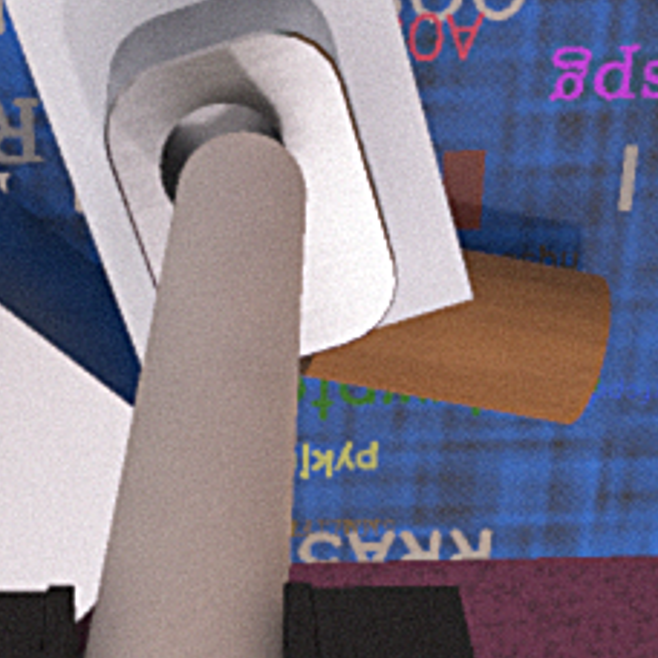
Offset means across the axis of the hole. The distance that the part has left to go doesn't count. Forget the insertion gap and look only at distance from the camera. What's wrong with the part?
Too far from the camera.

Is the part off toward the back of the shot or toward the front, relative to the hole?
Toward the back

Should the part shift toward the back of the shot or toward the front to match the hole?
Toward the front

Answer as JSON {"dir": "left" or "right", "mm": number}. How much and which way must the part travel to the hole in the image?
{"dir": "left", "mm": 2}

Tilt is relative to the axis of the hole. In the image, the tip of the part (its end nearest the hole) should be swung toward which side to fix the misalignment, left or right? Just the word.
left

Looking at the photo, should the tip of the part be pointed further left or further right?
It should be pointed further left.
